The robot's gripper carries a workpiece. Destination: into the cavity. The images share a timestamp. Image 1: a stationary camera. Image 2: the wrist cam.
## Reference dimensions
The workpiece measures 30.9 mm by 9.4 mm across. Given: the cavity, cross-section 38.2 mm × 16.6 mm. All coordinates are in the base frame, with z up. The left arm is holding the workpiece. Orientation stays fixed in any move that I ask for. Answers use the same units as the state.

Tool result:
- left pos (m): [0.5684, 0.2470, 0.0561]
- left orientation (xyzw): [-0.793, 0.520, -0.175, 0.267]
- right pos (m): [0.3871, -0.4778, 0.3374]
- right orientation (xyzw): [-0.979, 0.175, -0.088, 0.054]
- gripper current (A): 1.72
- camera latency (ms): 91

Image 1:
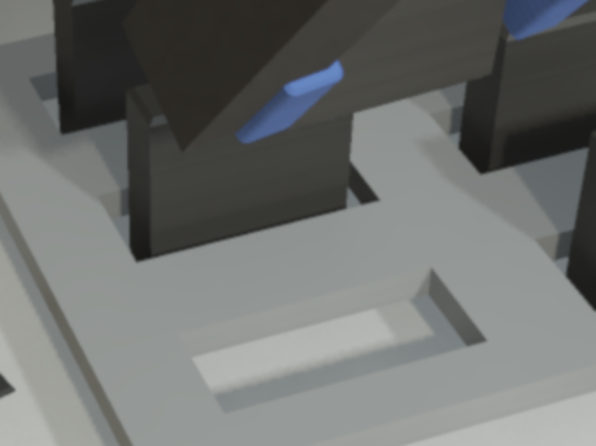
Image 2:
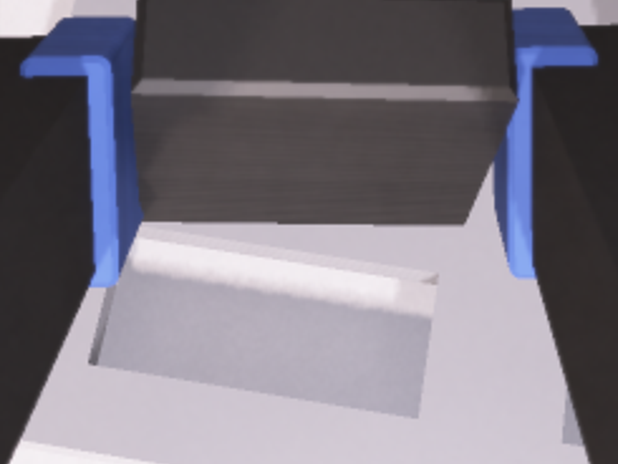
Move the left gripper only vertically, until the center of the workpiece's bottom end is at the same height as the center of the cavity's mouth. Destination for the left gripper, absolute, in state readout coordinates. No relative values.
[0.5684, 0.2470, 0.0202]
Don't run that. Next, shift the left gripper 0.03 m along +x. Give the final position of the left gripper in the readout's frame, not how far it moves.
[0.5984, 0.2470, 0.0561]
